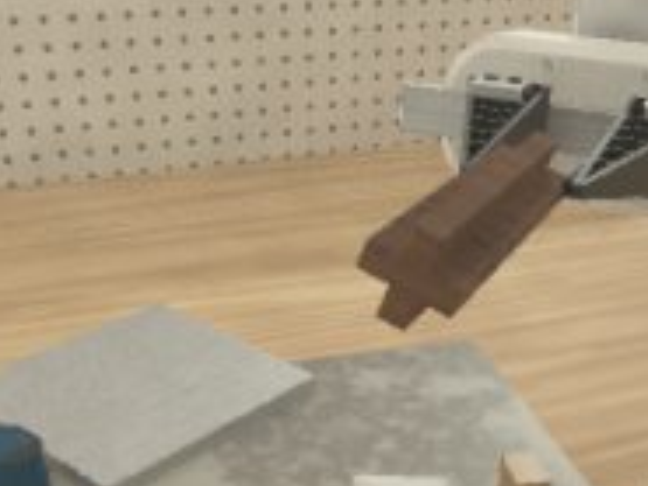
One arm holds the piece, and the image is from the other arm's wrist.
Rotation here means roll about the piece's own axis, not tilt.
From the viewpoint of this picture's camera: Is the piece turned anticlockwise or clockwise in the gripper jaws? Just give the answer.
clockwise

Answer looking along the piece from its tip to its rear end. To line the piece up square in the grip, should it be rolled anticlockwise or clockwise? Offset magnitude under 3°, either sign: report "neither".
anticlockwise

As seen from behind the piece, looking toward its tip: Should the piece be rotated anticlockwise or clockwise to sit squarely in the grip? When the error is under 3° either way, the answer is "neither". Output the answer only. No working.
clockwise
